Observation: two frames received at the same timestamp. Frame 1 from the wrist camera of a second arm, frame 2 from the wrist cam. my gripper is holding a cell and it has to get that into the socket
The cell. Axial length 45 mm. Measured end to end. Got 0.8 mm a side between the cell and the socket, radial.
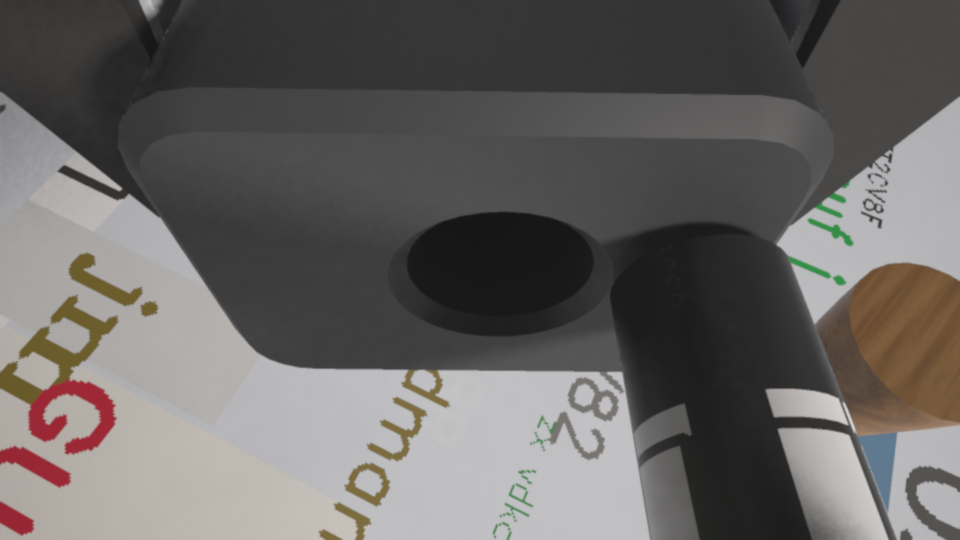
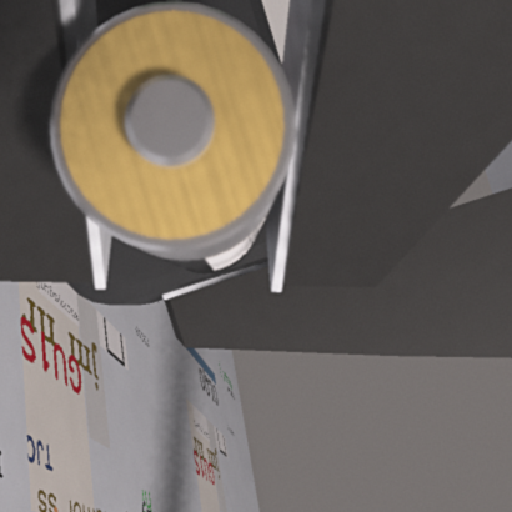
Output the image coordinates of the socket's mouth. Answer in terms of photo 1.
(500, 283)

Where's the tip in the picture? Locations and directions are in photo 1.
(695, 282)

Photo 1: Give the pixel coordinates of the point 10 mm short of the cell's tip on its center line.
(739, 444)

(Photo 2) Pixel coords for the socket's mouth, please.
(155, 116)

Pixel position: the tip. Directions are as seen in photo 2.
(205, 221)

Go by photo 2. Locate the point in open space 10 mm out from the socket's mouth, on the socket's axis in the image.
(142, 88)

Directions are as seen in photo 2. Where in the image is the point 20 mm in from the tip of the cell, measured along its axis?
(197, 197)

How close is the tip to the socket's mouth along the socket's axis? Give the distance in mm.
0.8 mm

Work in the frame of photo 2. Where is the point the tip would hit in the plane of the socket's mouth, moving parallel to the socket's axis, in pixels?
(206, 222)

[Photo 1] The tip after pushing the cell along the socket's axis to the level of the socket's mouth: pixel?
(693, 271)

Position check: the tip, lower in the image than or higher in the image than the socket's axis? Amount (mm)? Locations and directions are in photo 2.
10.8 mm lower

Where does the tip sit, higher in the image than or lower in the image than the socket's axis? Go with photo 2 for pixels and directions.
lower

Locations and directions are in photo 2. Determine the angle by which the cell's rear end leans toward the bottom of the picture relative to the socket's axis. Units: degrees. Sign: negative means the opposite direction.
+1
